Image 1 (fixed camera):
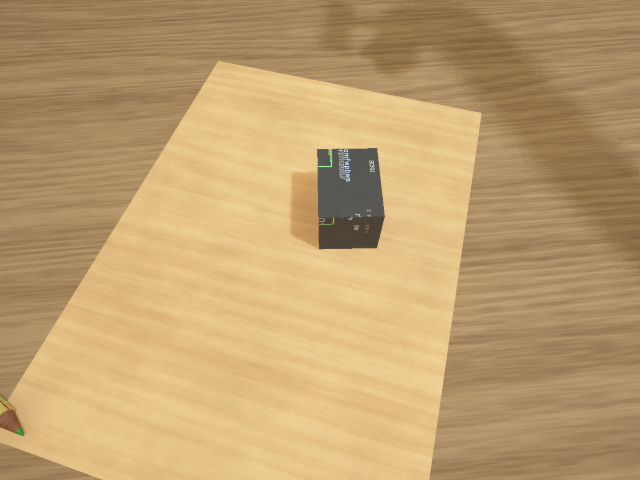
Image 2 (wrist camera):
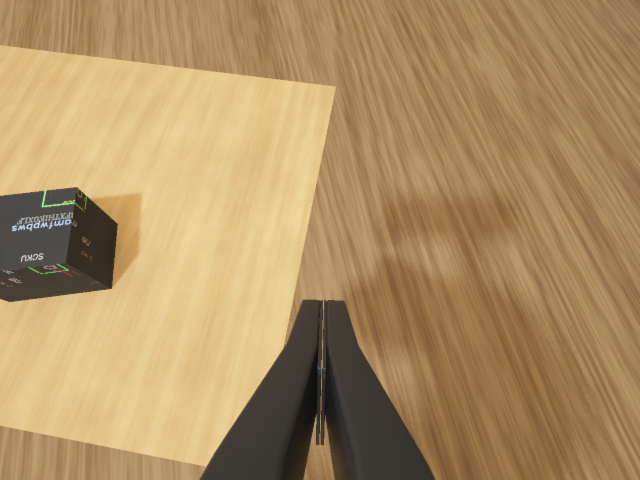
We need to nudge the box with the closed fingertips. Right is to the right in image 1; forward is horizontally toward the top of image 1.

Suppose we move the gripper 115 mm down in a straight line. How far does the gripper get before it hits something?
About 109 mm
